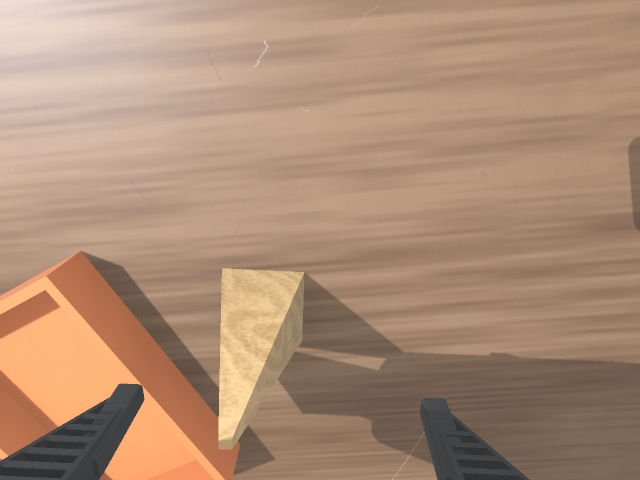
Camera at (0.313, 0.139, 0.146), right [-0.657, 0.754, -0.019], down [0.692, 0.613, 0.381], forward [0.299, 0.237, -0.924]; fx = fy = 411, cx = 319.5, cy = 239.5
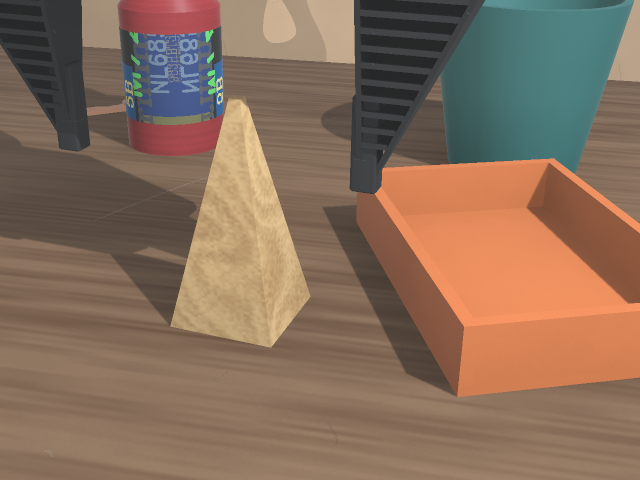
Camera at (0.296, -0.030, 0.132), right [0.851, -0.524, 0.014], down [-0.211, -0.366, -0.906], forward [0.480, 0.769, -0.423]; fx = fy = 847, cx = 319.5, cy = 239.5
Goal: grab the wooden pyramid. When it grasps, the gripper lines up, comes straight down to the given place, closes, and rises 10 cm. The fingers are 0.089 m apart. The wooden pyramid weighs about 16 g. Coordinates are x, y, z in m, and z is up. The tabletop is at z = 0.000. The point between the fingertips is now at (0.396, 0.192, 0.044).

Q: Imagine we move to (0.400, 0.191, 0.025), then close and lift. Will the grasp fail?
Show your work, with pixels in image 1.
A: Open fingertips: (157, 360) and (400, 372)
Their height above the table: 0.025 m
Way in: clear.
The fingers overlap it by 0.015 m from their tips.
Width at the pads: 0.021 m
Once gripped, the pads press on it about 15° from head-on.
Weight: about 16 g
Center of mass: (256, 332), 0.009 m horizontally from the middle of where it's gripped
The pads can hold that.
Answer: No.

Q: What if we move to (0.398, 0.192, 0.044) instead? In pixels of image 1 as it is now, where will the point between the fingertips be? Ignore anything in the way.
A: (277, 402)
